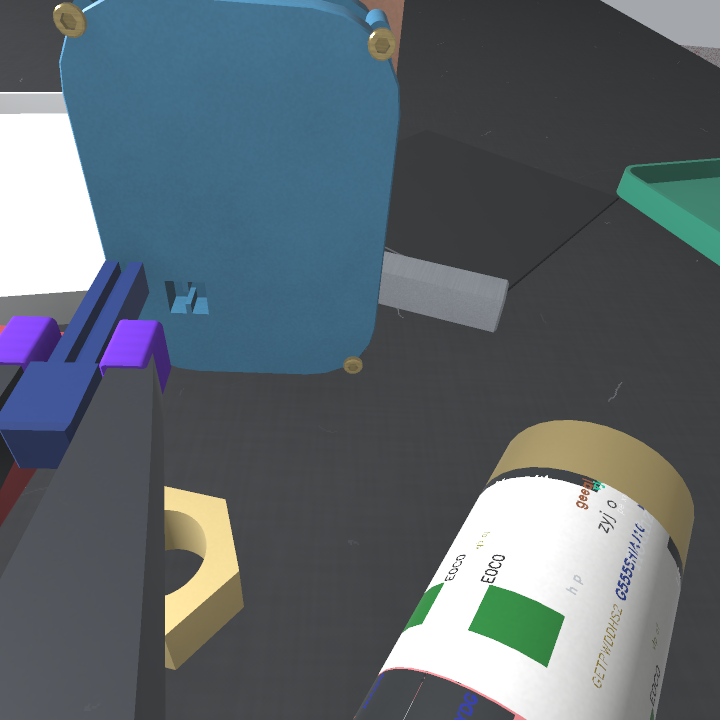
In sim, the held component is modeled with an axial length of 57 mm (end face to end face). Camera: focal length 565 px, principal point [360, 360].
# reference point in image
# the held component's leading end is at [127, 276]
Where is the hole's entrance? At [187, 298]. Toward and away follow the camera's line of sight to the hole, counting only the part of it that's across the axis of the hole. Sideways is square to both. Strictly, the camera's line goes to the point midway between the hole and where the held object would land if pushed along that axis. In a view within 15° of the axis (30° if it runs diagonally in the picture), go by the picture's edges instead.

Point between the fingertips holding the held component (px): [95, 343]
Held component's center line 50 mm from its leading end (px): [55, 422]
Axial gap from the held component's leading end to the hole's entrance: 2 mm
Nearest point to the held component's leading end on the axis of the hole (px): [185, 302]
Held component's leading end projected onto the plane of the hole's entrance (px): [129, 272]

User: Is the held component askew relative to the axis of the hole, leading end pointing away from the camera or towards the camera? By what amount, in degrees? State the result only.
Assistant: 0°

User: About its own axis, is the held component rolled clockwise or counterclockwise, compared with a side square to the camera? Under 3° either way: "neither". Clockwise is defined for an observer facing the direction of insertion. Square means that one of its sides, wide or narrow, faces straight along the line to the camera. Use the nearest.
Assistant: Counterclockwise

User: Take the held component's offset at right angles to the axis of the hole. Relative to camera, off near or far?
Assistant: Near

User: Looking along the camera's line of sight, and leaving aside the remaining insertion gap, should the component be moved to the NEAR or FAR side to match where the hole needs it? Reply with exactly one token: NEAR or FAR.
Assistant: FAR
